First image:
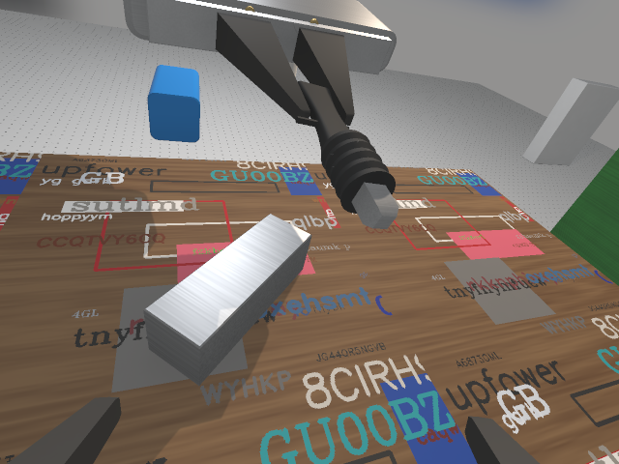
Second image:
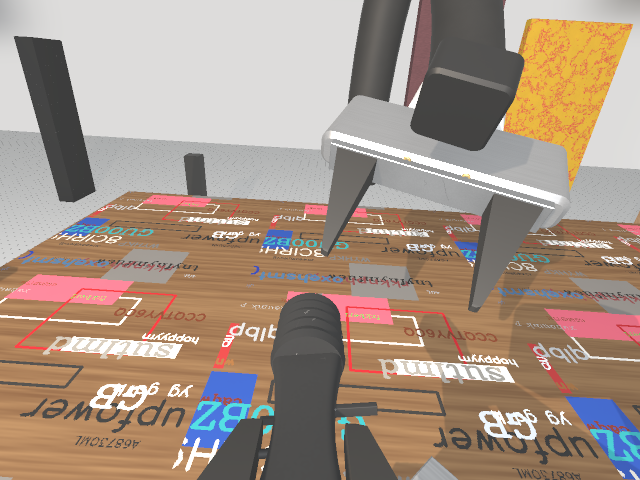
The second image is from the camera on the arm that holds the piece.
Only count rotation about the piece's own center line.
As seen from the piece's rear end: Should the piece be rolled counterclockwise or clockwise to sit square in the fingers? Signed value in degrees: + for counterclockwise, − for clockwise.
-8
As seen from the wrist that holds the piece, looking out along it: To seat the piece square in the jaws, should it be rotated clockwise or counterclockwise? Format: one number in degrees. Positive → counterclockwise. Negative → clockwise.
-8
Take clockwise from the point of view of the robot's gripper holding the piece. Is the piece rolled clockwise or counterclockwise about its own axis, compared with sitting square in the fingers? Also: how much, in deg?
8 degrees counterclockwise
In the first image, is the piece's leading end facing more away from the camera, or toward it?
Toward
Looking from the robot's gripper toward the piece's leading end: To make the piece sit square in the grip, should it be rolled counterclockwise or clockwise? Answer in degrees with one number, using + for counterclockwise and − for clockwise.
-8
